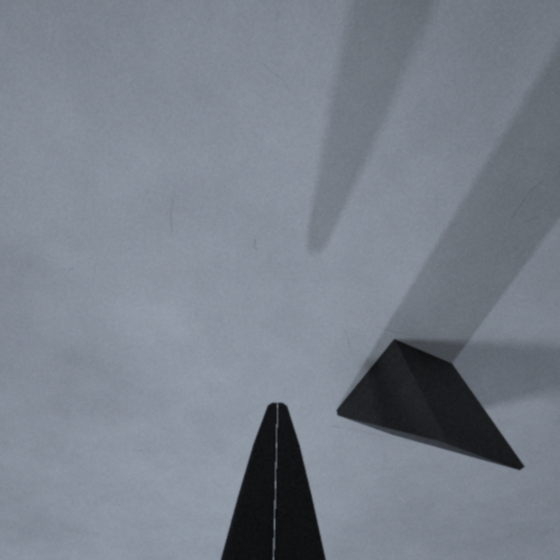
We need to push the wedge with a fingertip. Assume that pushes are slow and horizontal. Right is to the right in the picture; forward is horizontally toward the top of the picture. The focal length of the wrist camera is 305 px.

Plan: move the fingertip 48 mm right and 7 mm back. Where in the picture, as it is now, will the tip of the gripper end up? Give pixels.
(410, 421)

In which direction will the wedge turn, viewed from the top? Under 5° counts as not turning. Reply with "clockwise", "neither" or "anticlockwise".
neither
